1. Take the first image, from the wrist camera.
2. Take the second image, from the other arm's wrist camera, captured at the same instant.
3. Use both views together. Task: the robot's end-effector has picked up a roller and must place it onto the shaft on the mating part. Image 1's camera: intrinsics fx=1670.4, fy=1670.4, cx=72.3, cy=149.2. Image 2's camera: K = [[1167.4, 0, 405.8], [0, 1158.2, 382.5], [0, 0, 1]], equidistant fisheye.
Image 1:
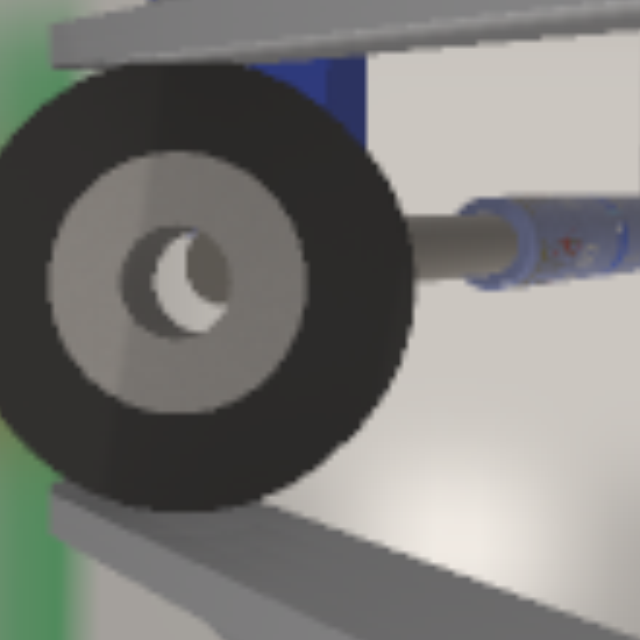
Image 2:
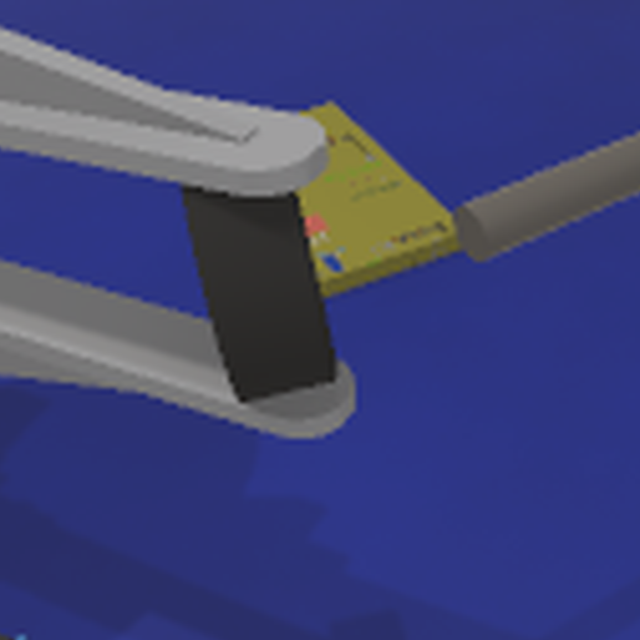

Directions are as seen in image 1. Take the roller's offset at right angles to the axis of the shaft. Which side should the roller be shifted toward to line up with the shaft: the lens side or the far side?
the far side
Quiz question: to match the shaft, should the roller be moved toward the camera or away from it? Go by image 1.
Away from it
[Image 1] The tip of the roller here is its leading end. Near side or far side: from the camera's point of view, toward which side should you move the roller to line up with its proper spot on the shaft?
Far side
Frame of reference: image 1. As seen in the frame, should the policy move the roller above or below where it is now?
Above
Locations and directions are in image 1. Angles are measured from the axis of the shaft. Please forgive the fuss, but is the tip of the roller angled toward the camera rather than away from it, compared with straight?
No
